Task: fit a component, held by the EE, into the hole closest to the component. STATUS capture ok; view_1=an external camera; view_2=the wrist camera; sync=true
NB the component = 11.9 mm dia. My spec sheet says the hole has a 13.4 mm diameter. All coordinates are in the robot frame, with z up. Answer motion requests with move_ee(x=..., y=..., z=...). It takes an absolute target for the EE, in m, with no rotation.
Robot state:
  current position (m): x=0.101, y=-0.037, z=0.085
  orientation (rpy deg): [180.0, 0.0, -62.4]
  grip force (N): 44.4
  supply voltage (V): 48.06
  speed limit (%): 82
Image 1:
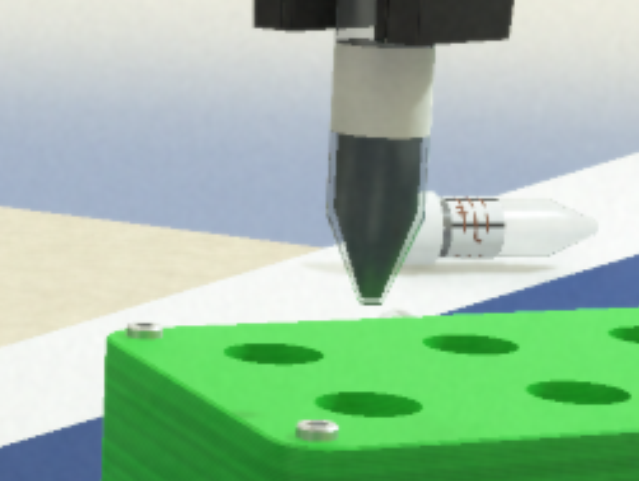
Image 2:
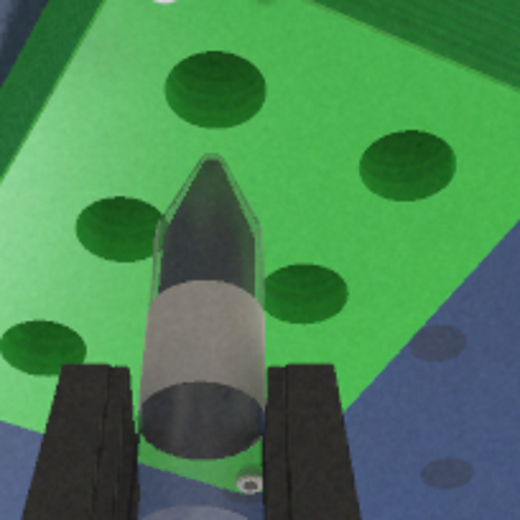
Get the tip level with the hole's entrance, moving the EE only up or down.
move_ee(x=0.101, y=-0.037, z=0.072)
